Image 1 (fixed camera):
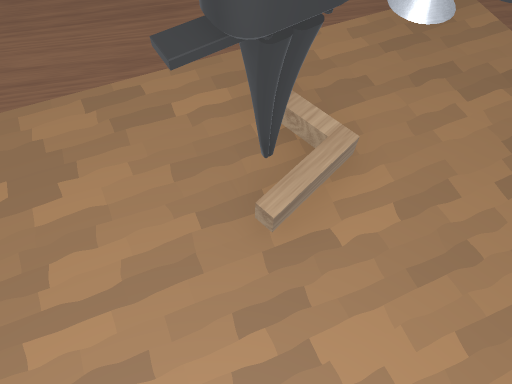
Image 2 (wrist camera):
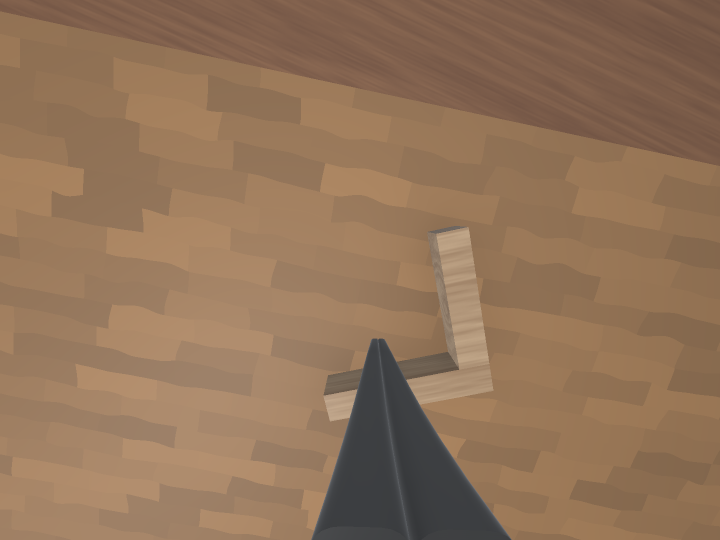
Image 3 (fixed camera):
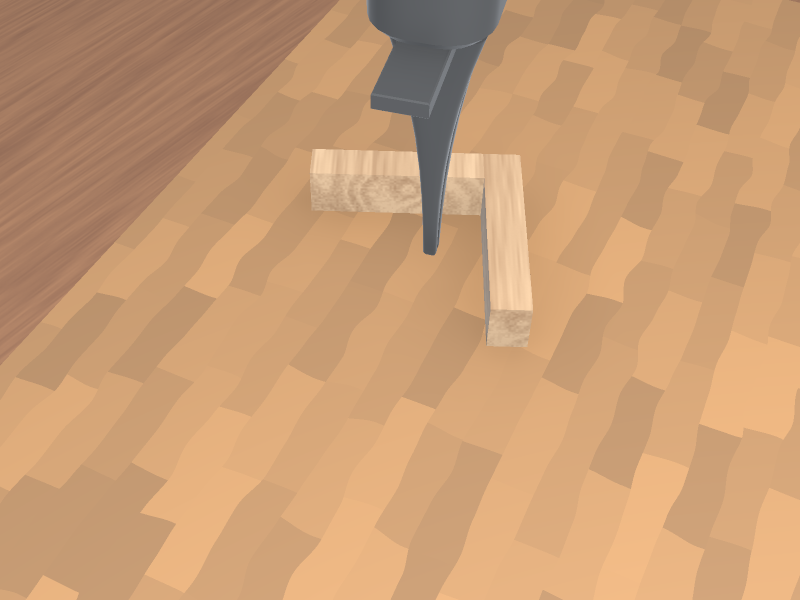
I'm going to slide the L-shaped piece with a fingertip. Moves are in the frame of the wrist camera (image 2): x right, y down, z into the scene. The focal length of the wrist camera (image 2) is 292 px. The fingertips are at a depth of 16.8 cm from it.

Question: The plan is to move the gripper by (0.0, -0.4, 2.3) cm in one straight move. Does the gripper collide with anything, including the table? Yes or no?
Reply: Yes

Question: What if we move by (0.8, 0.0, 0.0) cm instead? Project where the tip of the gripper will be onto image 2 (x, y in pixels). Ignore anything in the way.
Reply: (392, 342)

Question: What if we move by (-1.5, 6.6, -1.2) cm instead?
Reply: (350, 472)
